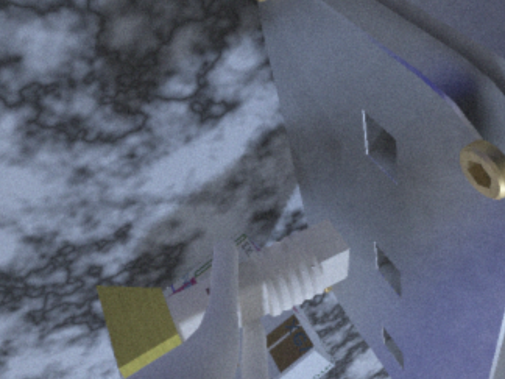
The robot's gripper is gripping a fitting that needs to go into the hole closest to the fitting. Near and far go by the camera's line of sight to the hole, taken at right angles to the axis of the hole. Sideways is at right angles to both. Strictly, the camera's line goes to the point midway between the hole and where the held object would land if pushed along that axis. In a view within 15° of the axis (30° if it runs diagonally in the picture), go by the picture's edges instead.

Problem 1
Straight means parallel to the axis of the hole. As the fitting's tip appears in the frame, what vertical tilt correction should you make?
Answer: Tip tilted up

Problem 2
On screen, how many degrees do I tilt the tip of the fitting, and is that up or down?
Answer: 4°, up

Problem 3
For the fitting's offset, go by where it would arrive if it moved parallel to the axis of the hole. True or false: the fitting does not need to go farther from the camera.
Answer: False

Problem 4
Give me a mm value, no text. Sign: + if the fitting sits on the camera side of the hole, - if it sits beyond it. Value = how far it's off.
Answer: 10

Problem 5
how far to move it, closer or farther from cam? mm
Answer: farther, 10 mm

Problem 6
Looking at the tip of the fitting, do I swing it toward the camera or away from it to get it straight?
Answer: Toward

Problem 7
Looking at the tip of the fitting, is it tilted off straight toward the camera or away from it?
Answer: Away

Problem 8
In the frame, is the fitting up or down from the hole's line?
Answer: It's up from the line in the frame.
